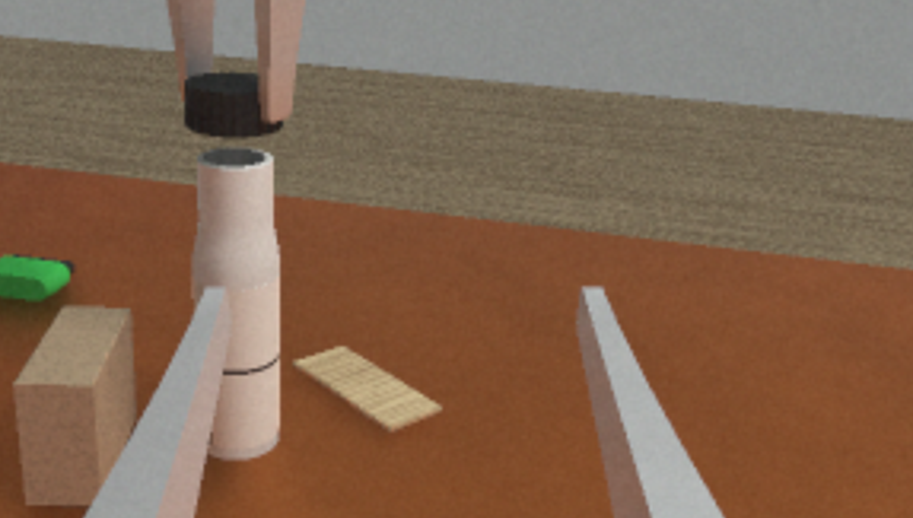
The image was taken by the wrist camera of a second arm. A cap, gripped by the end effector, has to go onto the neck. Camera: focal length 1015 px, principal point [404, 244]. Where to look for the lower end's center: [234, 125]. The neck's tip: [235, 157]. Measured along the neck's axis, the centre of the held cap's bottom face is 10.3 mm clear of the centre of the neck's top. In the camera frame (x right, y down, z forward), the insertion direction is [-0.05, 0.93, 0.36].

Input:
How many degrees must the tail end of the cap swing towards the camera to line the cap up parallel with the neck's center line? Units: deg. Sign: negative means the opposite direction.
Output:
0
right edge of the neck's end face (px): [271, 157]
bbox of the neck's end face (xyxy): [198, 147, 271, 168]
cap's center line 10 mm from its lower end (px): [234, 92]
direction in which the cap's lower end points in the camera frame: [-0.05, 0.93, 0.36]
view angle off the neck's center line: 73°
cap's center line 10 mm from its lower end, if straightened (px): [234, 92]
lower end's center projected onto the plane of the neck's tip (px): [234, 158]
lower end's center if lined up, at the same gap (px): [234, 124]
